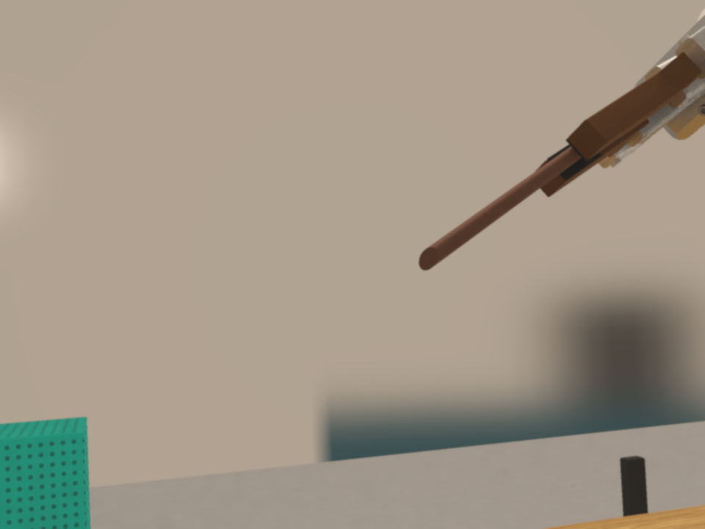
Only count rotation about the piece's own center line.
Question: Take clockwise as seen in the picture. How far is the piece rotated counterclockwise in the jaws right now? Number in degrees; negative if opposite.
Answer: 5
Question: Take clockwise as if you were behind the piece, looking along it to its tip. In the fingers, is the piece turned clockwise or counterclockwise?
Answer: clockwise
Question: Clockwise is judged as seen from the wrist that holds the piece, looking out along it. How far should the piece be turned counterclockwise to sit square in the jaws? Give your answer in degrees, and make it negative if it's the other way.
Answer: 5
